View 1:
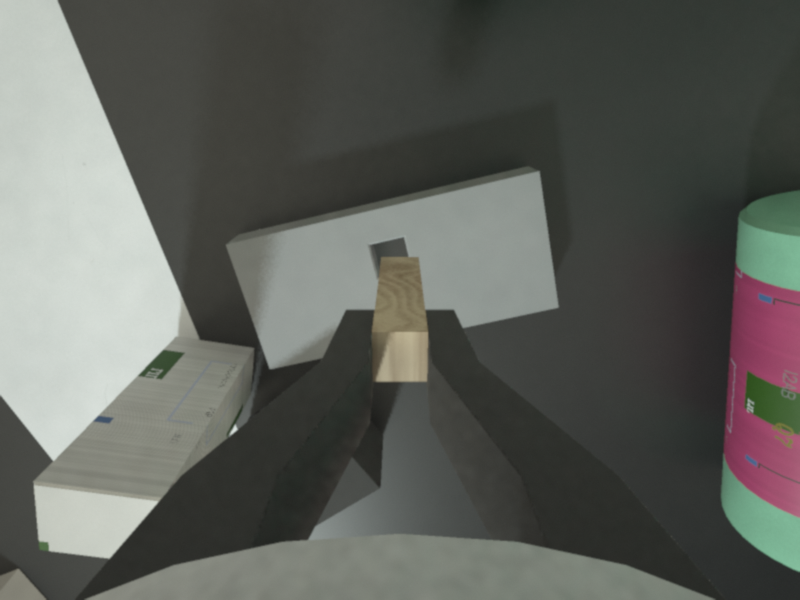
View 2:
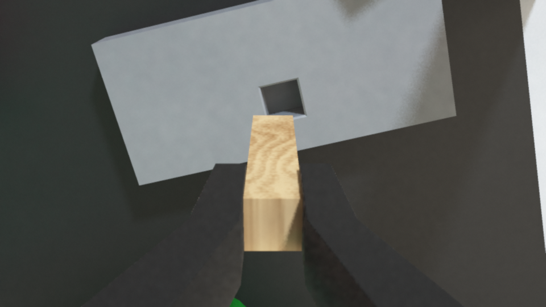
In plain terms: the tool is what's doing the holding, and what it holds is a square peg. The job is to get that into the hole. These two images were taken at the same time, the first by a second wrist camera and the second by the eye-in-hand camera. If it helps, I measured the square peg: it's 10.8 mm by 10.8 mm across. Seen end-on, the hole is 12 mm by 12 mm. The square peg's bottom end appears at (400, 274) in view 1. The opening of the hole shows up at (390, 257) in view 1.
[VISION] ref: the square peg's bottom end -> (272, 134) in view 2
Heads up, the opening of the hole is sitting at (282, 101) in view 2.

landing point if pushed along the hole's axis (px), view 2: (272, 108)
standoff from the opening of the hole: 27 mm
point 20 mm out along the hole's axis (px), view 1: (389, 275)
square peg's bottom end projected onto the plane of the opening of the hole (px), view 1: (400, 251)
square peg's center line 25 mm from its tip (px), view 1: (400, 304)
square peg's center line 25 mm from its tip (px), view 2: (272, 166)
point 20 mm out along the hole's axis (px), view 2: (283, 119)
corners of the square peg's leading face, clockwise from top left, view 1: (381, 256), (418, 256), (418, 292), (381, 292)
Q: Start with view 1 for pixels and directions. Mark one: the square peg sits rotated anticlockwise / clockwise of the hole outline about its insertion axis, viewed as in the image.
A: clockwise
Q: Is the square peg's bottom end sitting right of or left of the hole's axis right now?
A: right
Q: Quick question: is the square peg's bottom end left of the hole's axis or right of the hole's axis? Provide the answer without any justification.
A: right
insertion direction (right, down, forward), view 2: [0.00, -0.34, 0.94]
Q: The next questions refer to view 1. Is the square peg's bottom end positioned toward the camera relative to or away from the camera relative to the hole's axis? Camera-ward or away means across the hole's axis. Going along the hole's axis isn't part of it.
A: toward
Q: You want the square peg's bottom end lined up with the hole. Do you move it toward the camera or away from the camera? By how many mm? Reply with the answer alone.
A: 2 mm away
